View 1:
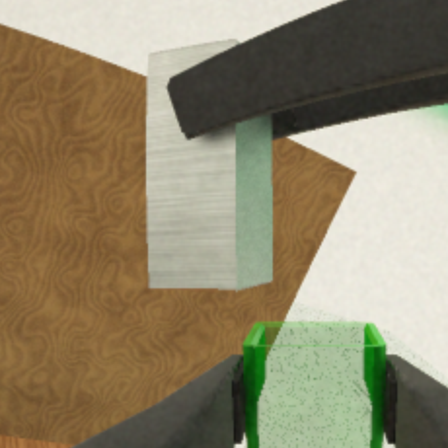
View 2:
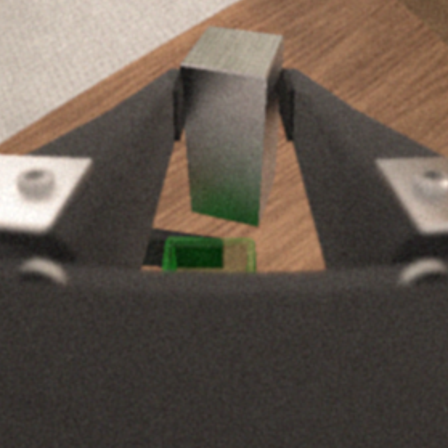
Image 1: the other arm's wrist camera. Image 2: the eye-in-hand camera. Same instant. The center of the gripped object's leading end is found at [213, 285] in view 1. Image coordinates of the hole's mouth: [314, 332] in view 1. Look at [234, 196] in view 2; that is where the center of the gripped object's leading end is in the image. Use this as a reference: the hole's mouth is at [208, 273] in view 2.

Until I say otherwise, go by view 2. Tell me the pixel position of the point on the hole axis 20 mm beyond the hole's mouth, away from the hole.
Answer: [206, 236]
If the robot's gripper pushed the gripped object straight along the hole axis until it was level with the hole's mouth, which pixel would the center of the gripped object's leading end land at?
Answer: [234, 216]
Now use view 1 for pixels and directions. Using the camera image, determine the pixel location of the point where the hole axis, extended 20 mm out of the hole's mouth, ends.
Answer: [314, 247]
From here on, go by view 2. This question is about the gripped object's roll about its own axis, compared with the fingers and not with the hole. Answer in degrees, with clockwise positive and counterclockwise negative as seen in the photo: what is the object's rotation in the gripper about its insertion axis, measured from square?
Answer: +16°
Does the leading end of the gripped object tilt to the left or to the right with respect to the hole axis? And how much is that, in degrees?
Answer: 0°
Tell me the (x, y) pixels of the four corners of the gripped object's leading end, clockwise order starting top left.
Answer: [214, 169], [272, 181], [257, 226], [193, 212]
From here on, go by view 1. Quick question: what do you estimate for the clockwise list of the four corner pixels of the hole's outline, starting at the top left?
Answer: [265, 323], [364, 323], [374, 343], [255, 343]
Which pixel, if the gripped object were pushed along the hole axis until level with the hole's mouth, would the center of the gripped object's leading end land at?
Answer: [214, 327]
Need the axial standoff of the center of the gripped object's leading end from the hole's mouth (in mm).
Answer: 10.4
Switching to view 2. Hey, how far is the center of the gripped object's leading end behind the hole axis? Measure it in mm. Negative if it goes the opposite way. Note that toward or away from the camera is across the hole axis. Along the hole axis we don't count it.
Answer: 24.8
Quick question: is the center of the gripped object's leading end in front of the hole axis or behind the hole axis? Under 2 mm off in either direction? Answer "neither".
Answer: Behind
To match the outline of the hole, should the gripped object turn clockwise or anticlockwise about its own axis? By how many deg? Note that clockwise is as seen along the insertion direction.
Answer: 16° anticlockwise
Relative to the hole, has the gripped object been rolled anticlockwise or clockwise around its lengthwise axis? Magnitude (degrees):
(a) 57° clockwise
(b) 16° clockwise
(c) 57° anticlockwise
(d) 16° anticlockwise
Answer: b
